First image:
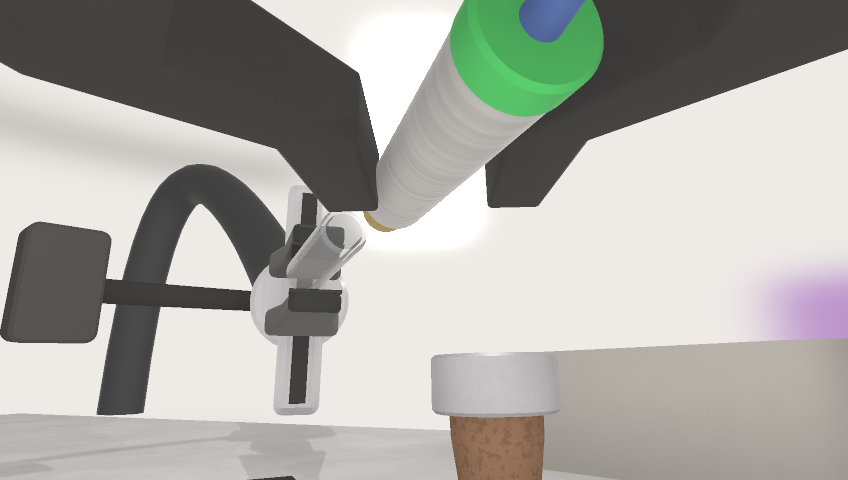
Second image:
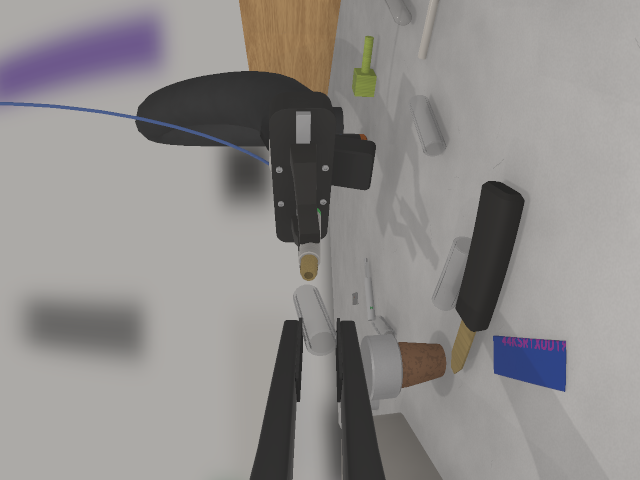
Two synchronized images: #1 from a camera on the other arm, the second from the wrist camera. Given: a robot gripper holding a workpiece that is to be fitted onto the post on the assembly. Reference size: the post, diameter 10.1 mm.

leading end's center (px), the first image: (344, 231)
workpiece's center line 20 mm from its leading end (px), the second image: (313, 317)

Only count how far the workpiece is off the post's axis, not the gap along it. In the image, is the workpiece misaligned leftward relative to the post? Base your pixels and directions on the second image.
Yes

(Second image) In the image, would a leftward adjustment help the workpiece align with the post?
No
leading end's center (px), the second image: (306, 296)
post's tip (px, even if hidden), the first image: (382, 213)
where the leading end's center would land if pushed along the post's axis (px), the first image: (356, 210)
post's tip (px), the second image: (308, 275)
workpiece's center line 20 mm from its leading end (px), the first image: (322, 255)
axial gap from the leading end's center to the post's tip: 24.3 mm

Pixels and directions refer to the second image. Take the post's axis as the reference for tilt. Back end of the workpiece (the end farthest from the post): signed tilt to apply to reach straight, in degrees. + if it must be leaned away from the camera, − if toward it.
13.1°
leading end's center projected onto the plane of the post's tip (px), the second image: (307, 266)

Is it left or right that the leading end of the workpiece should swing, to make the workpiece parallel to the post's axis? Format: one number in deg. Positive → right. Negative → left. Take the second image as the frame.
+11.0
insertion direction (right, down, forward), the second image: [0.01, -0.53, 0.85]

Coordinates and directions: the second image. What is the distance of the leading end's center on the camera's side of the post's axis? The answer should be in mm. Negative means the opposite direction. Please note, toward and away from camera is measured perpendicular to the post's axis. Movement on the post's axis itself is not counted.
+5.9

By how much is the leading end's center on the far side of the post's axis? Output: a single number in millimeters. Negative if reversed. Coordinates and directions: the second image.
-5.9

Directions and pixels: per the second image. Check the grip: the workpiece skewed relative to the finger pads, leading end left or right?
left
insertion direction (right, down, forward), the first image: [0.27, -0.18, -0.94]
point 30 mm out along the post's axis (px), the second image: (306, 312)
